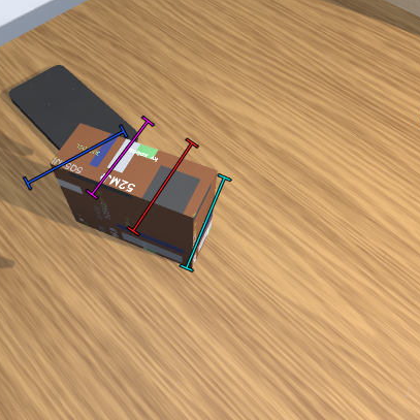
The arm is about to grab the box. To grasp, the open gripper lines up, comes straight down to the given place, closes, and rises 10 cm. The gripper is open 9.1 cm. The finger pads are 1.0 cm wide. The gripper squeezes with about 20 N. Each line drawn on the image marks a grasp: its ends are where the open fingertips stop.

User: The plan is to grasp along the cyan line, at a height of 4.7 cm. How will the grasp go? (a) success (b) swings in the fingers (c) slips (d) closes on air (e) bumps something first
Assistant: a
